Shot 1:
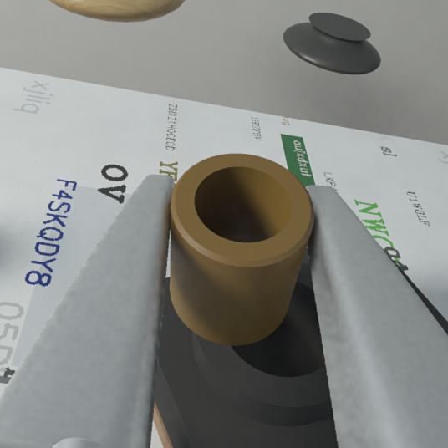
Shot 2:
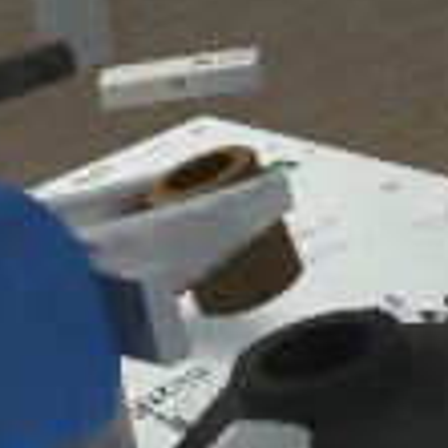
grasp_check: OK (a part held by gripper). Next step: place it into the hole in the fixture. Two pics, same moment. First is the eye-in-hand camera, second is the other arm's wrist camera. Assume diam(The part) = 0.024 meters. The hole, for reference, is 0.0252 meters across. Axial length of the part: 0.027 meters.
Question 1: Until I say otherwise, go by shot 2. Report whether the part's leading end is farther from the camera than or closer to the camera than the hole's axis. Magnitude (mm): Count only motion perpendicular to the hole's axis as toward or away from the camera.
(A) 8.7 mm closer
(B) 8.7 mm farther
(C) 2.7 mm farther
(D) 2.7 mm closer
B
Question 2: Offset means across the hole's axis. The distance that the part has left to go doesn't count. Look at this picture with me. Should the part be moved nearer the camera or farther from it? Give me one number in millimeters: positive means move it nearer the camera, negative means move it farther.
+8.7 mm
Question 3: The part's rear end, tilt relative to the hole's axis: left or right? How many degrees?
5° left
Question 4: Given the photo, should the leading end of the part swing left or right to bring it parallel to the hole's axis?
left
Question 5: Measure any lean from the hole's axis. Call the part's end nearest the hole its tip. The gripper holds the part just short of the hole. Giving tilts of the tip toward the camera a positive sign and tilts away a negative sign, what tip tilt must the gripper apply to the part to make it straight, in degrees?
+3°
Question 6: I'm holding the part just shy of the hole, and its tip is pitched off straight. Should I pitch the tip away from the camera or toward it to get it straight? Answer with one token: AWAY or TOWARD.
TOWARD
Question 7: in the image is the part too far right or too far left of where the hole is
too far left
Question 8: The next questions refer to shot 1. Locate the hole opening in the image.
(278, 322)
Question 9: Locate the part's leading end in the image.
(229, 287)
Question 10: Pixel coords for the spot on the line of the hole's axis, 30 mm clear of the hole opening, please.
(302, 230)
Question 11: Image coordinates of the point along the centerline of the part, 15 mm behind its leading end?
(235, 244)
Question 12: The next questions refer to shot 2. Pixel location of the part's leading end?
(250, 286)
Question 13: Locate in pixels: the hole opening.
(316, 349)
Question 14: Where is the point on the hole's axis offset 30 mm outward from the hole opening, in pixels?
(275, 218)
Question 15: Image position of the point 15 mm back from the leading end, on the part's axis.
(223, 224)
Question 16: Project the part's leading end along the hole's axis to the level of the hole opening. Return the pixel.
(270, 347)
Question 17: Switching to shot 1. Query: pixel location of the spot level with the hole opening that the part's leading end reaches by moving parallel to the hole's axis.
(223, 328)
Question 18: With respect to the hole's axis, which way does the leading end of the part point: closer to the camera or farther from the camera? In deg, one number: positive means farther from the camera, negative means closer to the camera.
6
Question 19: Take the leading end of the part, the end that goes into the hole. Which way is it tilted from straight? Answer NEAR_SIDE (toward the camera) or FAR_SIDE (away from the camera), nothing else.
FAR_SIDE
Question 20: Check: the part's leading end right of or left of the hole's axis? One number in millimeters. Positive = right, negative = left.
-11.4
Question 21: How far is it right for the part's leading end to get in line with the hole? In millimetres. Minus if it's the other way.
11.4
